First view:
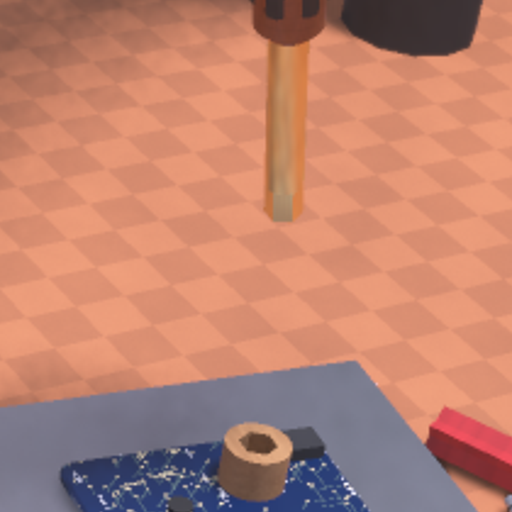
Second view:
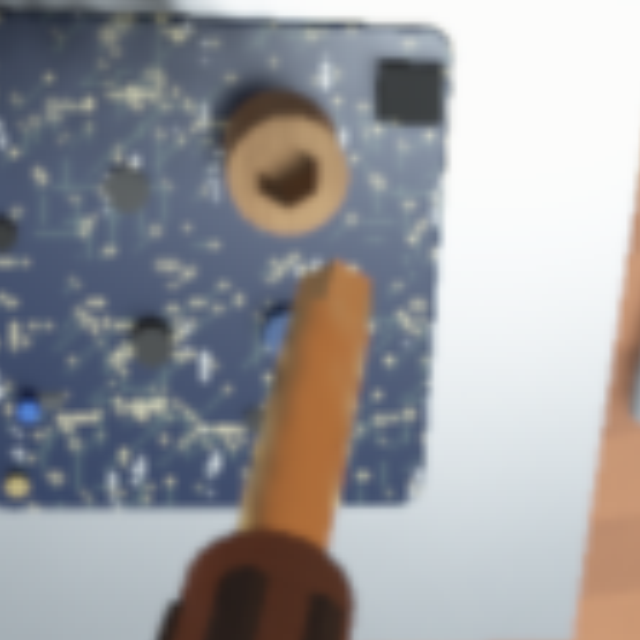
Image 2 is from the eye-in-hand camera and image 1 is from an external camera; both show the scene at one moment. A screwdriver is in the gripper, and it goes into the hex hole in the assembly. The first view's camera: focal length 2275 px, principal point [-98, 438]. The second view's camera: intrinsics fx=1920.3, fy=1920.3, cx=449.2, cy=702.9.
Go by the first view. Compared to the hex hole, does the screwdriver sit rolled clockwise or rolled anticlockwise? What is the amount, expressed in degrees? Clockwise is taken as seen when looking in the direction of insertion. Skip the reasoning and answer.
anticlockwise, 3°

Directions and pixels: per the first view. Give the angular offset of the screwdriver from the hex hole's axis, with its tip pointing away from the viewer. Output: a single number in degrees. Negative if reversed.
12

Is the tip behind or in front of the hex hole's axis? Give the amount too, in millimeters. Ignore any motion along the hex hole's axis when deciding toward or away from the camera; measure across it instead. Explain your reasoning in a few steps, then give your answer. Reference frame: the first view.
The first view: tip at [283, 212], hex hole at [258, 443]
The second view: tip at [336, 292], hex hole at [288, 176]
Let g be the gap along the axis, d the offset away from the first view's camera, and s the offset to the right in the first view
s ≈ -5.4 mm
In the first view it looks 57.7 mm out along the axis: 0.81 g + 0.58 d = 57.7
In the second view it looks 14.2 mm out along the axis: 0.36 g - 0.65 d + 0.68 s = 14.2
Solving: g = 65.1 mm, d = 8.6 mm
=> behind, 8.6 mm

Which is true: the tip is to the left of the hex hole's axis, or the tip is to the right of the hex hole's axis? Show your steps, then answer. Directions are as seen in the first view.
Tip at [283, 212], hex hole at [258, 443]
Gap along the axis ≈ 65.1 mm
Pushed straight in, it lands at [241, 421]
Its miss has a component of 20.5 px to the left
Scale that way ≈ 3.81 px/mm
Offset = 20.5 / 3.81 = 5.4 mm
=> left
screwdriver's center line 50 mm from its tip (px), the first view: [288, 51]
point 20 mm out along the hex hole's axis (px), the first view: [271, 381]
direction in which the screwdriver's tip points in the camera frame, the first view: [0.10, 0.68, 0.73]
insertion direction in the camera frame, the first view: [-0.07, 0.80, 0.60]
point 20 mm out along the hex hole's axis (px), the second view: [300, 227]
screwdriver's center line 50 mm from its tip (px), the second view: [280, 545]
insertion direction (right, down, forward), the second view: [-0.16, -0.58, 0.80]
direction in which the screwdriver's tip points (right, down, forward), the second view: [0.07, -0.66, 0.75]
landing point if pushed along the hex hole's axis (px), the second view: [288, 110]
